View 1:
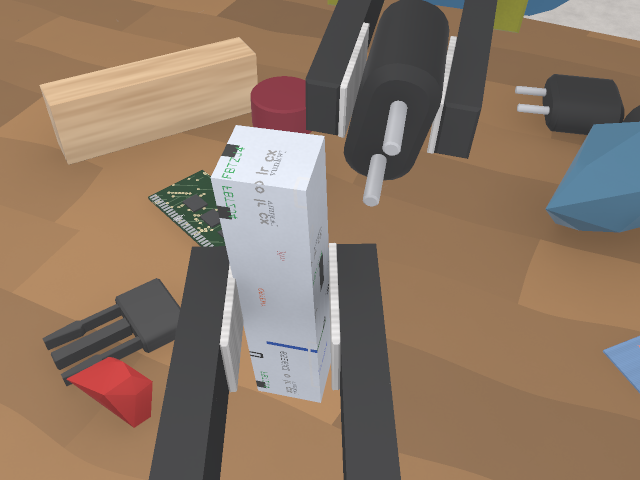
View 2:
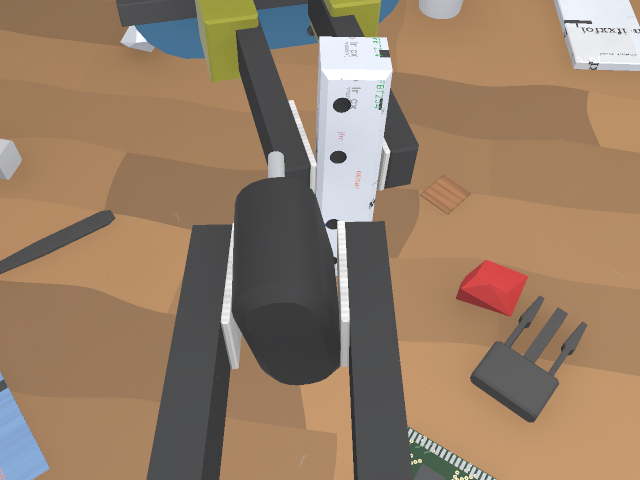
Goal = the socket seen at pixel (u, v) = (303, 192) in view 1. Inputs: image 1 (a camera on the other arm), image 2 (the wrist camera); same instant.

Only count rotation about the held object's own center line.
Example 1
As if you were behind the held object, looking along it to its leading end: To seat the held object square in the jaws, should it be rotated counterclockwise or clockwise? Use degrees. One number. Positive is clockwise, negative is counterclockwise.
10.6

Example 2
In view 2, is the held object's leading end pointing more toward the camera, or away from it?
away
